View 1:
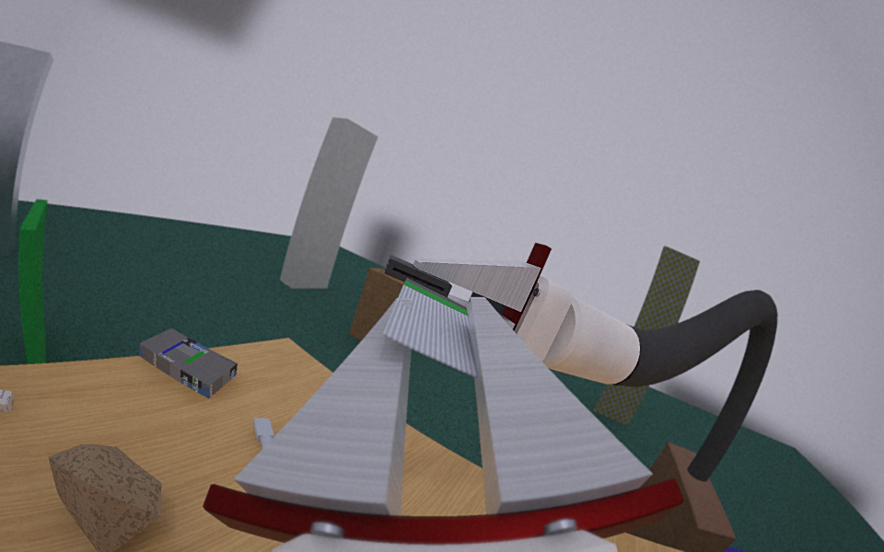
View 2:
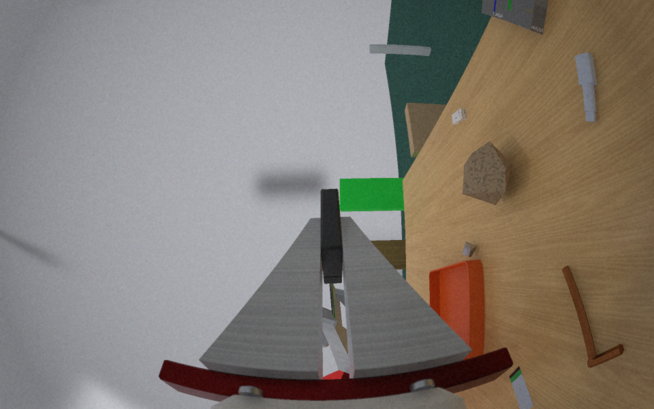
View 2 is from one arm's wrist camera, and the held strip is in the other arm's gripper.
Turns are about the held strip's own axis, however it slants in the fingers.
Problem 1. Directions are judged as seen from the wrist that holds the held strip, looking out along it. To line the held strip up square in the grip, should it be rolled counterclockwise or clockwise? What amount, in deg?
28 degrees counterclockwise
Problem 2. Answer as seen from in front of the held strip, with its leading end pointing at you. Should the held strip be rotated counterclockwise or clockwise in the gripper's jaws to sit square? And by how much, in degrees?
28 degrees clockwise
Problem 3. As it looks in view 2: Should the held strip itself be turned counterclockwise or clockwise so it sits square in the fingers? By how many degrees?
28 degrees clockwise
